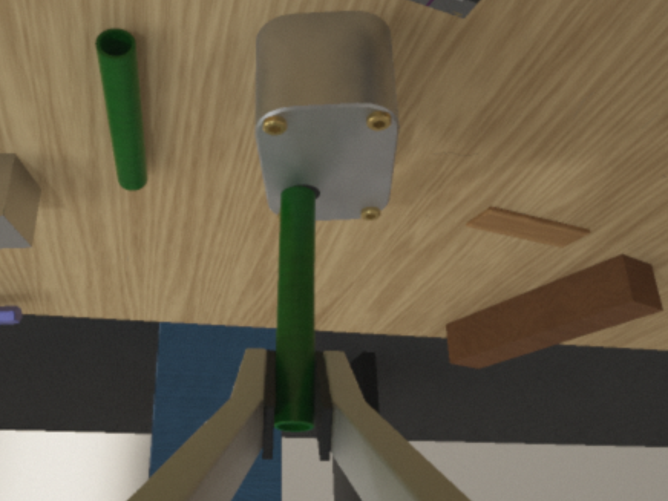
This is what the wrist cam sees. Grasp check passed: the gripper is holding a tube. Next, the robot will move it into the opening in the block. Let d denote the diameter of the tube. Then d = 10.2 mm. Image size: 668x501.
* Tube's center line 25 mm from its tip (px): (296, 273)

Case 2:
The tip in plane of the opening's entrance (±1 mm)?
Yes

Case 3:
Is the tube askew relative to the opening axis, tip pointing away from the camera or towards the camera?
Away

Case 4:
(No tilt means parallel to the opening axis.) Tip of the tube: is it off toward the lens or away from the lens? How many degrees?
Away from the lens, 2°
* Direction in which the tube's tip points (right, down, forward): [0.02, -0.89, 0.46]
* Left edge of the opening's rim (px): (283, 194)
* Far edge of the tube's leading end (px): (298, 204)
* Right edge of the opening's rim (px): (320, 193)
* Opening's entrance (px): (302, 193)
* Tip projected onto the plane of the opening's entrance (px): (297, 194)

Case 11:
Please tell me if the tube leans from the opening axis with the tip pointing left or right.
Right

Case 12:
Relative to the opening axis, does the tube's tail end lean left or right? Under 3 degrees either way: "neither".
neither

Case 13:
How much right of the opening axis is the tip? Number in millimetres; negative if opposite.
-1
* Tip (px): (297, 195)
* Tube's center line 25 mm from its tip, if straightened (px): (299, 275)
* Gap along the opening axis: 0 mm
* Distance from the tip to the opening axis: 1 mm
